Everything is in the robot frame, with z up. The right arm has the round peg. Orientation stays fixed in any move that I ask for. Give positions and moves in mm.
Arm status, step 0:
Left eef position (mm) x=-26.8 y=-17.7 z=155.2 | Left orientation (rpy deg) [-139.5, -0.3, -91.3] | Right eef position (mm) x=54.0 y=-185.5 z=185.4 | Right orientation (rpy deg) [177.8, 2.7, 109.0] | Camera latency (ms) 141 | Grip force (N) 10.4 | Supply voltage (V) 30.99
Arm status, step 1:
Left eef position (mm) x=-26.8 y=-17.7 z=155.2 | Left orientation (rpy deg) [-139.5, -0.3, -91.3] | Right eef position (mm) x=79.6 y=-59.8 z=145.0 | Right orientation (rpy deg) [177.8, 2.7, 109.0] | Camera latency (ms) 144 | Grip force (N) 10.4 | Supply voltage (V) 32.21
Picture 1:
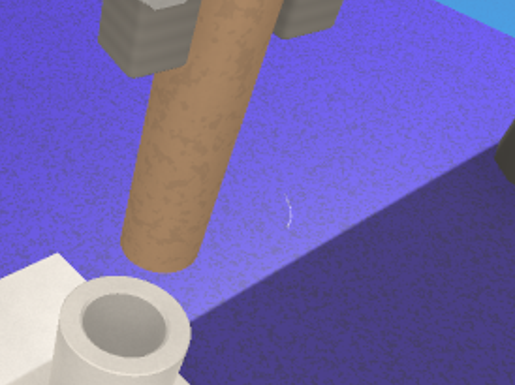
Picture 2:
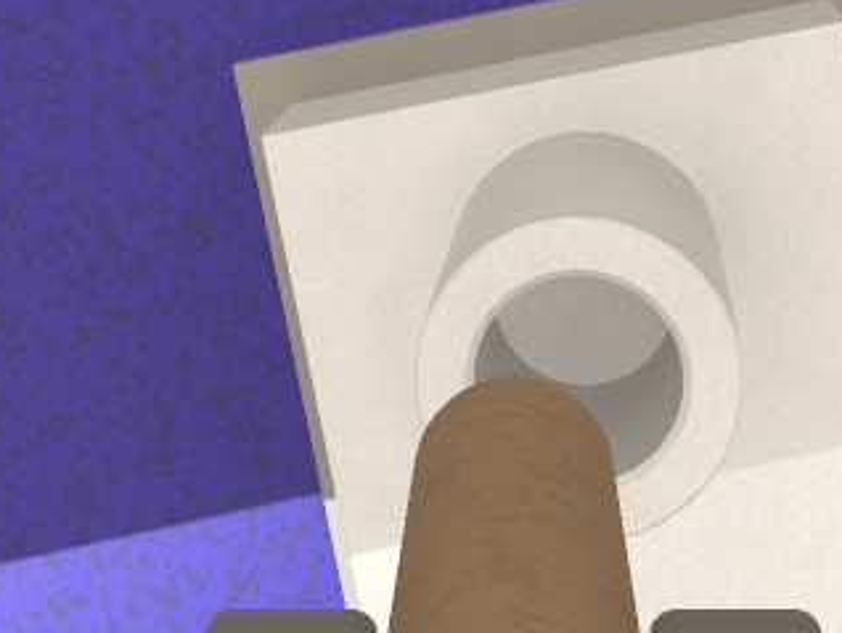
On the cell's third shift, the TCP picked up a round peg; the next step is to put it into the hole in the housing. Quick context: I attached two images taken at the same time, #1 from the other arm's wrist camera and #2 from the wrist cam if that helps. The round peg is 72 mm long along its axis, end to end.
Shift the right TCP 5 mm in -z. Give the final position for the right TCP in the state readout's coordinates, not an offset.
x=79.6 y=-59.8 z=140.0
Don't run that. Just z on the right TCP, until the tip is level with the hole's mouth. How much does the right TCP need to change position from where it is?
x=0.0 y=0.0 z=-22.0
